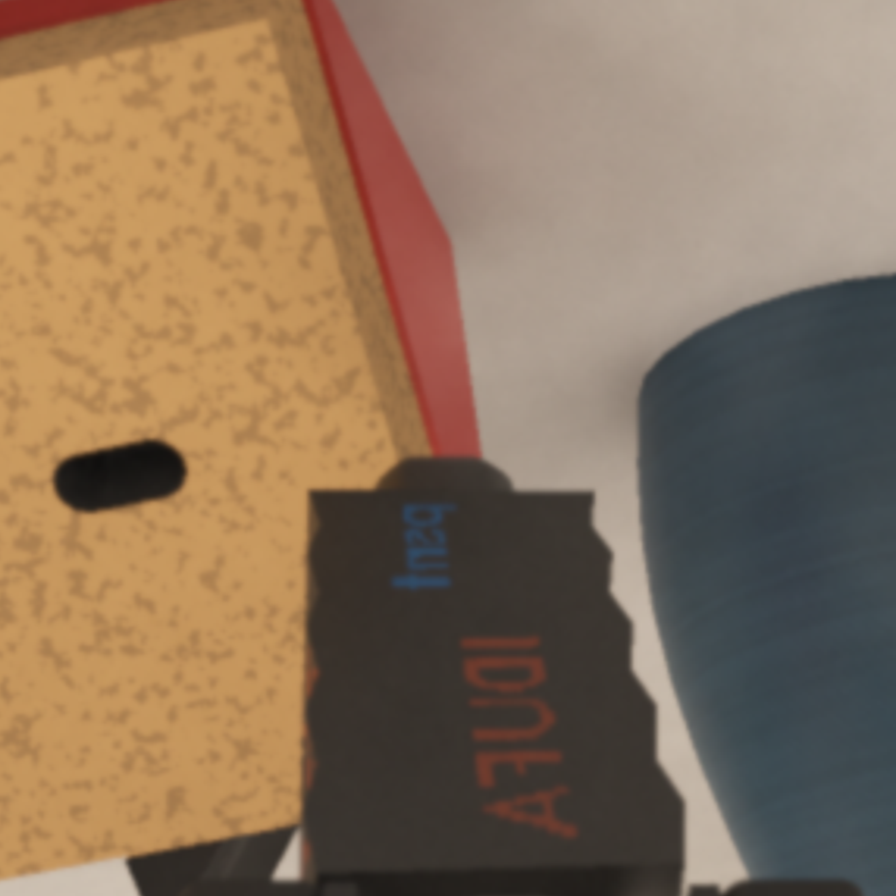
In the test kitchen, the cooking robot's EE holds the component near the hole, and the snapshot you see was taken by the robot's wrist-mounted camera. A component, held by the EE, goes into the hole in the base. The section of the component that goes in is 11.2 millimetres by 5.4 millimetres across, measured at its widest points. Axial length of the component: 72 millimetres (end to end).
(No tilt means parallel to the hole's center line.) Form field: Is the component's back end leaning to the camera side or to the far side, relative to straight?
The back end leans 2° to the camera side.
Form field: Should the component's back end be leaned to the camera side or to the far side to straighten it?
The back end should be leaned 2° to the far side.
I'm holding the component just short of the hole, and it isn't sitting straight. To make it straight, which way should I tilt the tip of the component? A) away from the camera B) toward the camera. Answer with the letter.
B
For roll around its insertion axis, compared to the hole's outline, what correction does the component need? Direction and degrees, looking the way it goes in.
Counterclockwise 17°
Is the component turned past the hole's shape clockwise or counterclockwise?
clockwise
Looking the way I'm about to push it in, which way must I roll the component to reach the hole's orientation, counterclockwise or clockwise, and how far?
Counterclockwise, 17°.
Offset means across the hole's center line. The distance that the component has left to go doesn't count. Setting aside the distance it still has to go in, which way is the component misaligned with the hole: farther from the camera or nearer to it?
Nearer
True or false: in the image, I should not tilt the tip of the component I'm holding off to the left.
True
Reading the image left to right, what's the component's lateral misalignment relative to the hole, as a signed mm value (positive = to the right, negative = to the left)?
+25.3 mm
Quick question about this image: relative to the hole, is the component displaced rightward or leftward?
It's displaced rightward.
